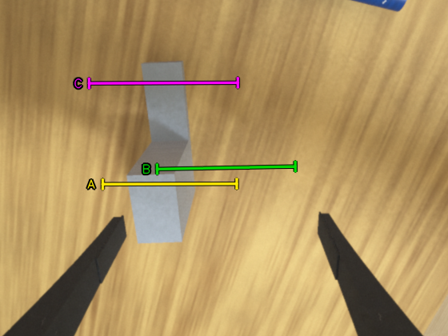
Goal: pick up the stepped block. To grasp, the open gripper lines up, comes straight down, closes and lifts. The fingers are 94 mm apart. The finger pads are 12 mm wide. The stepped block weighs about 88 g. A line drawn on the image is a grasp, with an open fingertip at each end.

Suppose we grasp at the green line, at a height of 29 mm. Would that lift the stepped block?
No.
